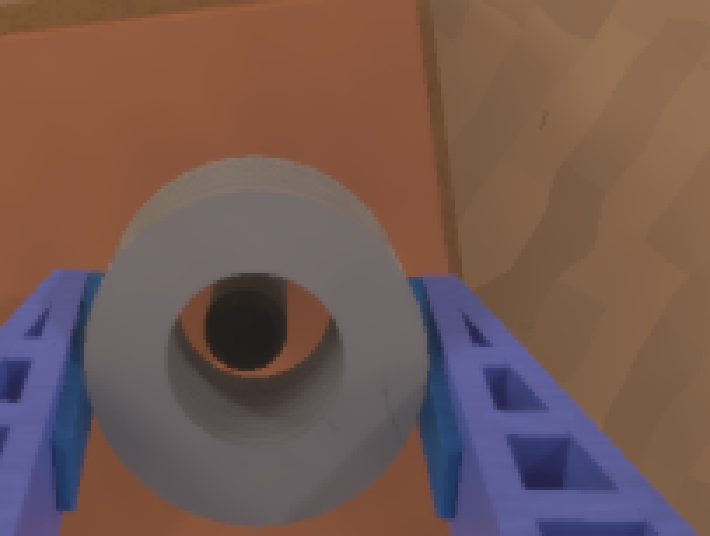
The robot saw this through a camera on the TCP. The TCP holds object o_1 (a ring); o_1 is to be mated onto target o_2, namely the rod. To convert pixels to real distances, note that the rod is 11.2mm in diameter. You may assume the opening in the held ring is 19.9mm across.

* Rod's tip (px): (245, 333)
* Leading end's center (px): (254, 302)
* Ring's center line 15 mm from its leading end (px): (254, 344)
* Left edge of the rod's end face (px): (214, 330)
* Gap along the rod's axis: 2.5 mm
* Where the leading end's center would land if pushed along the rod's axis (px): (255, 296)
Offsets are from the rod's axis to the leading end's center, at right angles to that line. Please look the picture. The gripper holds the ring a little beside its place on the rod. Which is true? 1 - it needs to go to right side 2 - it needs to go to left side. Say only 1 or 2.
2
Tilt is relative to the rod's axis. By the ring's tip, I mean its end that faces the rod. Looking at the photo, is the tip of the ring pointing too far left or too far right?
It's pointing too far left.
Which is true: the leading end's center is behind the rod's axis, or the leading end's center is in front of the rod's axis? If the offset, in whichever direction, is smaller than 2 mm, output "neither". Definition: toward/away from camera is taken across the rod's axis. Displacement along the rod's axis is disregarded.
In front
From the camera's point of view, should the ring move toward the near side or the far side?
Toward the far side.
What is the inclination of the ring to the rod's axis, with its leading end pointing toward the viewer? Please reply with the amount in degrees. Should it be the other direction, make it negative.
1
